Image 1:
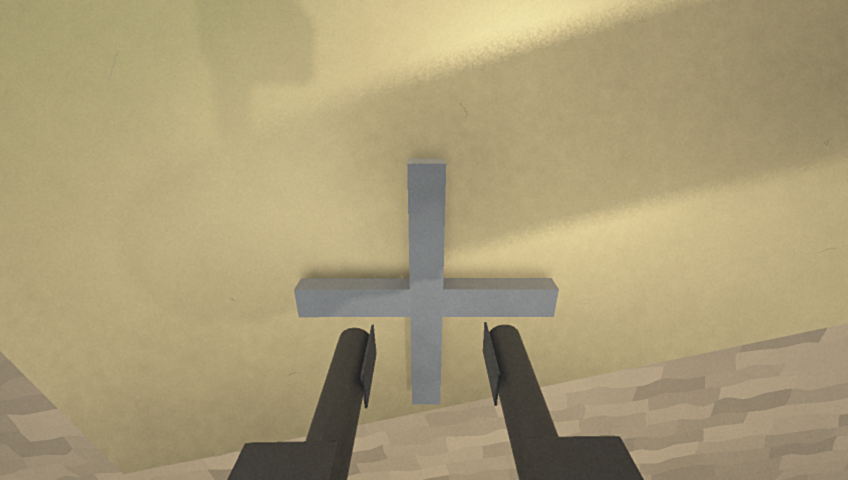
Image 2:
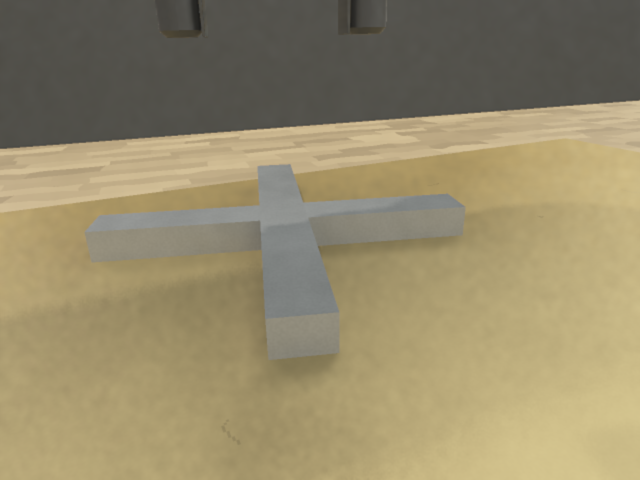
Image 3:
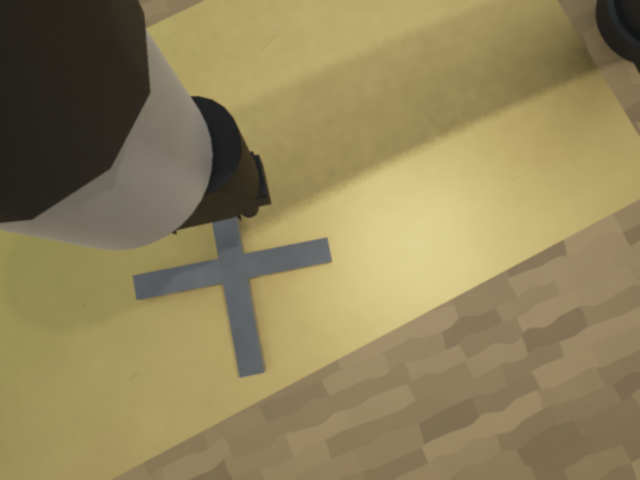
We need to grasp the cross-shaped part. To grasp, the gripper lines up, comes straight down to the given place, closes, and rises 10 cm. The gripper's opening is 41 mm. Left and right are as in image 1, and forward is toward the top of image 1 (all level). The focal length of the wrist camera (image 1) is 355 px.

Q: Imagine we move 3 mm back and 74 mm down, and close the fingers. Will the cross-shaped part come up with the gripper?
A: Yes

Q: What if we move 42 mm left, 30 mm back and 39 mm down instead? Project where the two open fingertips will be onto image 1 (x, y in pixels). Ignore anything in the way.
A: (306, 335) and (386, 333)

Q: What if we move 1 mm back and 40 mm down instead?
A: (385, 285) and (470, 283)
